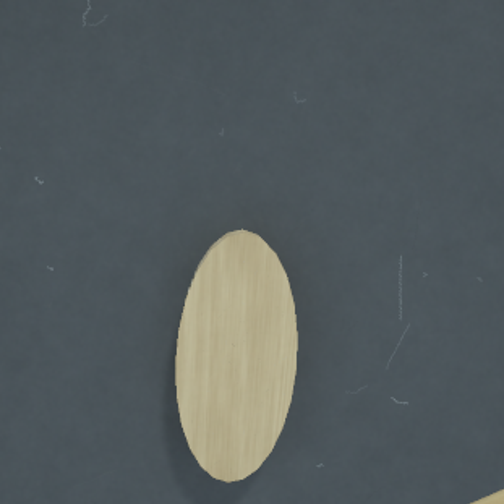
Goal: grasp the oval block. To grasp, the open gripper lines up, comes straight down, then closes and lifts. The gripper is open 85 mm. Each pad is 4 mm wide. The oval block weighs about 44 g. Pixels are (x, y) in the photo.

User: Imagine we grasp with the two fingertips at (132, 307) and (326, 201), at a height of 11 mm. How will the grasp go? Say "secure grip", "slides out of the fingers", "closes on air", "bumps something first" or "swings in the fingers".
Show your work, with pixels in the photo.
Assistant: Way in: clear.
The fingers overlap it by 8 mm from their tips.
They meet a corner or a slope.
That's too steep for friction to hold.
Answer: slides out of the fingers
